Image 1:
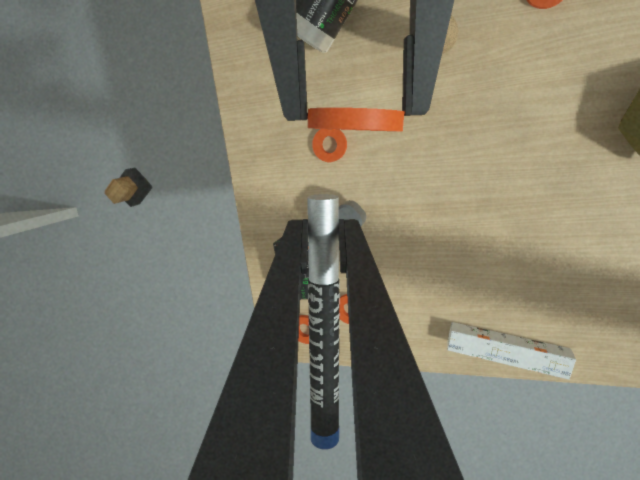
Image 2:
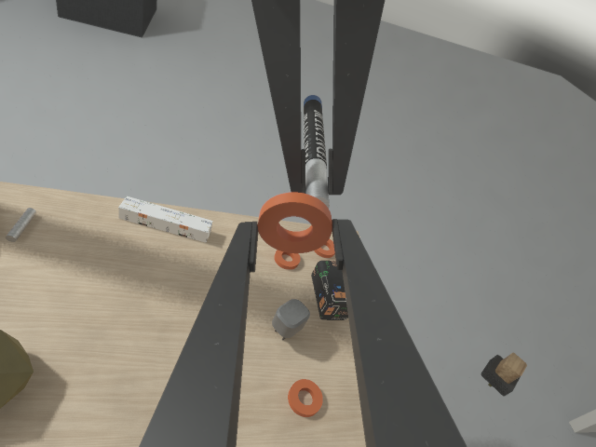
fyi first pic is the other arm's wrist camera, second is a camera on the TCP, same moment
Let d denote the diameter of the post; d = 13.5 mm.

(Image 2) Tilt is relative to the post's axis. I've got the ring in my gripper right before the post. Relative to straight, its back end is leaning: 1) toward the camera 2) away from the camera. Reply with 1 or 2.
2

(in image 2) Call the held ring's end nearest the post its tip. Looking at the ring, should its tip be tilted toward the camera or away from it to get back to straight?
away

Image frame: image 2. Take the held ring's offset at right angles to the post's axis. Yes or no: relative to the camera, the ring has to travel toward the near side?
No

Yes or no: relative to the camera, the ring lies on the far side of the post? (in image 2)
No

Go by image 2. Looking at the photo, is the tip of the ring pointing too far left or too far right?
It's pointing too far right.

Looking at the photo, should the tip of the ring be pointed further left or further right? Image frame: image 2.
It should be pointed further left.
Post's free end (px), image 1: x=323, y=197
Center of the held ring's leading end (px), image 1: x=354, y=129
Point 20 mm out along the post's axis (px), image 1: x=322, y=149
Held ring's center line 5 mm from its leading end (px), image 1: x=355, y=115
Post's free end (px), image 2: x=317, y=206
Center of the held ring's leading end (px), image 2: x=295, y=219
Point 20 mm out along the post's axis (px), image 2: x=318, y=230
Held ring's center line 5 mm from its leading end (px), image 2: x=294, y=226
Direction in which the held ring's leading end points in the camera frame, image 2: [0.05, -0.71, 0.70]
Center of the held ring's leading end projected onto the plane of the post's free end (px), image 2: x=296, y=183
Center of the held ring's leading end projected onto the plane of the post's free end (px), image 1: x=353, y=204

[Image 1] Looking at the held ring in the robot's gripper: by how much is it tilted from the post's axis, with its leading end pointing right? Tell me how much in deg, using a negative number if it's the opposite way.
-2

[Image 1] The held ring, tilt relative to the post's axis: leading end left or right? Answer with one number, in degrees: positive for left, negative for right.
2

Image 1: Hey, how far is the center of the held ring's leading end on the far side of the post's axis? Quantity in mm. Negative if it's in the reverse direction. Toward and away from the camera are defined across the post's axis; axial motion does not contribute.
-16

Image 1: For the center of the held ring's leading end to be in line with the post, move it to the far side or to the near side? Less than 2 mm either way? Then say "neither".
Far side
